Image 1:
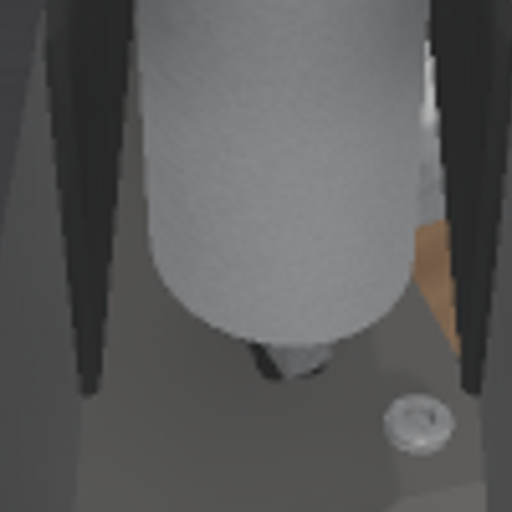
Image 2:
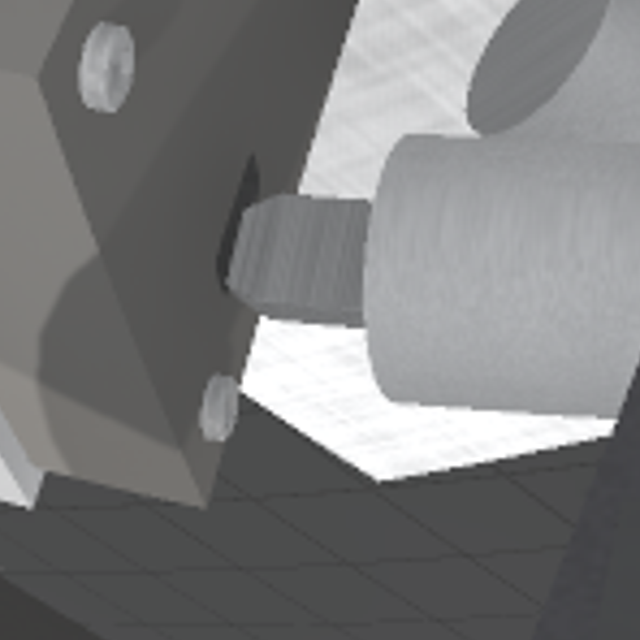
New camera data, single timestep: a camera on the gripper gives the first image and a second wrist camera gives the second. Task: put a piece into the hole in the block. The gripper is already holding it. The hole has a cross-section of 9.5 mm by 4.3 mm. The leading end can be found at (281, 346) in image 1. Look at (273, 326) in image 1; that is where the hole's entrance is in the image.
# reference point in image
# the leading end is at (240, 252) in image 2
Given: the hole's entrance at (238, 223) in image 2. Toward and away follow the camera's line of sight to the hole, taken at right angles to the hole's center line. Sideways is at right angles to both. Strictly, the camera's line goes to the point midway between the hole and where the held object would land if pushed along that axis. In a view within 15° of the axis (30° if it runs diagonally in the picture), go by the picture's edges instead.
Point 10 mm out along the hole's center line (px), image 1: (295, 235)
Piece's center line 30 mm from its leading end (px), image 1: (281, 47)
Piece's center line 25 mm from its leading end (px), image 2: (598, 279)
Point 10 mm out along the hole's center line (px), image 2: (377, 249)
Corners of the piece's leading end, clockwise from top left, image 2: (244, 208), (254, 223), (236, 297), (226, 283)
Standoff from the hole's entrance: 1 mm
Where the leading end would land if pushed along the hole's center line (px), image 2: (227, 250)
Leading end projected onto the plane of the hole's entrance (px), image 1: (279, 354)

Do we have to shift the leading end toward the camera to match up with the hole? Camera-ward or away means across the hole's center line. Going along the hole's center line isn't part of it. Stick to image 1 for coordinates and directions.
No

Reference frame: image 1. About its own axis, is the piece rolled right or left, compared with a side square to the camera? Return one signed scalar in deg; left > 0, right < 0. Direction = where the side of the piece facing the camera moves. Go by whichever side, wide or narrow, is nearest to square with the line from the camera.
-27

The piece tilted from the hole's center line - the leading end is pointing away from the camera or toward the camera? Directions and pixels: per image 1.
Away

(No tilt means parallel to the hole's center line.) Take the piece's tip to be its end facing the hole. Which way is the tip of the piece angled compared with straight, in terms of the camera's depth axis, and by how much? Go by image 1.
Away from the camera, 4°

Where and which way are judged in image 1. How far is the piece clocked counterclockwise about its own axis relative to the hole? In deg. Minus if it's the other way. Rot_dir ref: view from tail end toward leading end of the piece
7

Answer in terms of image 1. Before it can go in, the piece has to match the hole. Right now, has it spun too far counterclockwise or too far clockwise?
counterclockwise

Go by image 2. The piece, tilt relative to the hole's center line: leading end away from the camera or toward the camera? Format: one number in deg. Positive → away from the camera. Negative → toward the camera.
7
